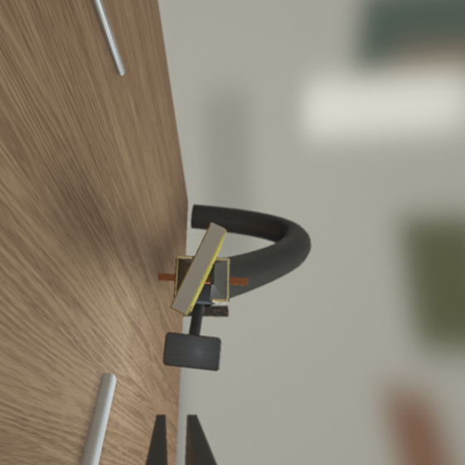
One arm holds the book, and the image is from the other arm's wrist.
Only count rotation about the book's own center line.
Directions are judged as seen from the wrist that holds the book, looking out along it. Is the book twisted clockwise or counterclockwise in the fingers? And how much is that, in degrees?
23° counterclockwise
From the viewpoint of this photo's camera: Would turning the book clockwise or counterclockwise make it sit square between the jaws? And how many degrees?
23° counterclockwise
